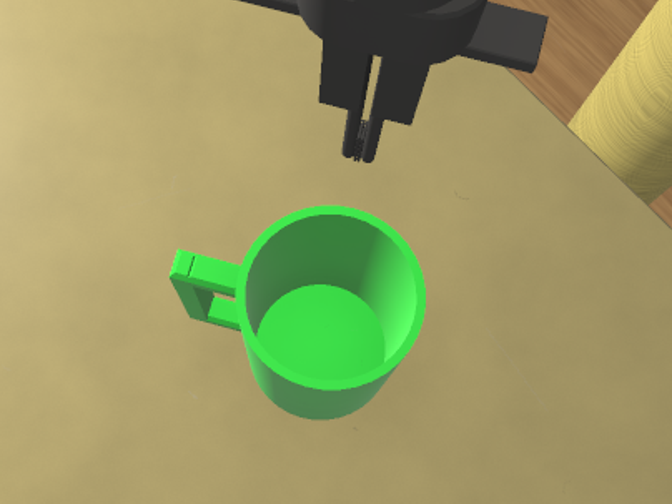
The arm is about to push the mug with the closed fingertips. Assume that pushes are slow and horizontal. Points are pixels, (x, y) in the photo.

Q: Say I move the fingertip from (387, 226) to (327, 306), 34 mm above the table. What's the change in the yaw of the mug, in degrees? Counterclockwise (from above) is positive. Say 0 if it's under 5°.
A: 0
